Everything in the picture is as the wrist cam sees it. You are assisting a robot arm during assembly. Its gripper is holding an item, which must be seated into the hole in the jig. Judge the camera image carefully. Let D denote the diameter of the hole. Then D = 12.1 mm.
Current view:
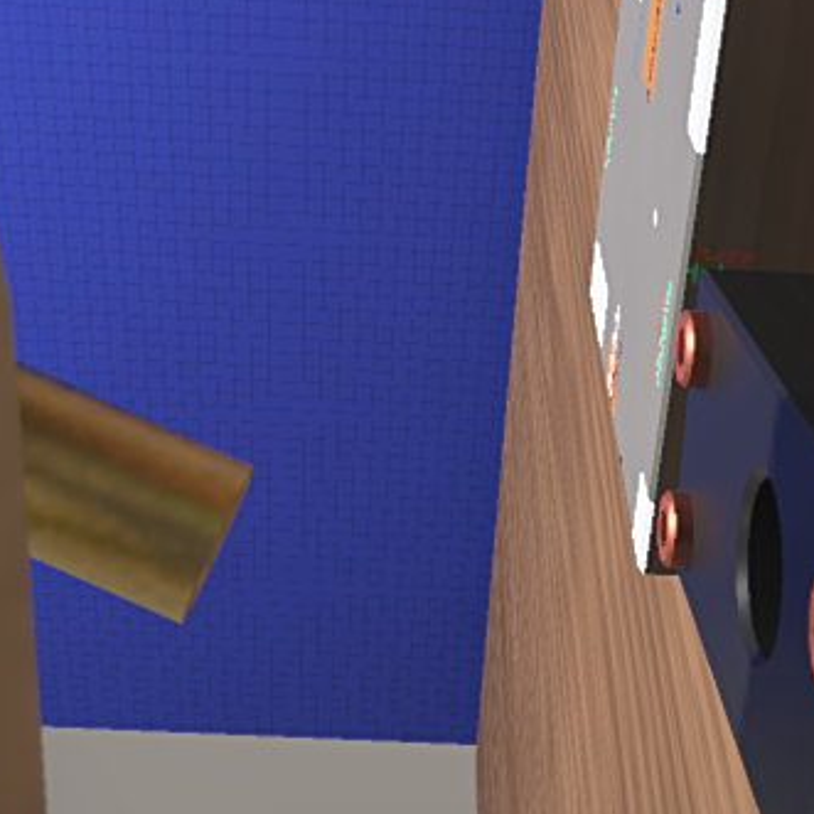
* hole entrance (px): [757, 566]
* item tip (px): [218, 543]
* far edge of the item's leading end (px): [223, 542]
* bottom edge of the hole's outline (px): [758, 658]
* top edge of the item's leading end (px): [254, 466]
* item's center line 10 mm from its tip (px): [84, 483]
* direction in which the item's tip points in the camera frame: [0.91, 0.41, 0.01]
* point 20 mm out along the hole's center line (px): [464, 553]
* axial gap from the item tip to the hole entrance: 37 mm
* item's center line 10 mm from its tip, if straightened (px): [71, 537]
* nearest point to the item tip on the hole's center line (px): [216, 542]
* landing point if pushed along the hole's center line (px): [753, 567]
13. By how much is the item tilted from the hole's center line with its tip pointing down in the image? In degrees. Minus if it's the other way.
21
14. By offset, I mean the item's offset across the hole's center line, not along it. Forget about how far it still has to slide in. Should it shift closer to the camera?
Yes
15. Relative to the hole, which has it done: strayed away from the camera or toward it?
away
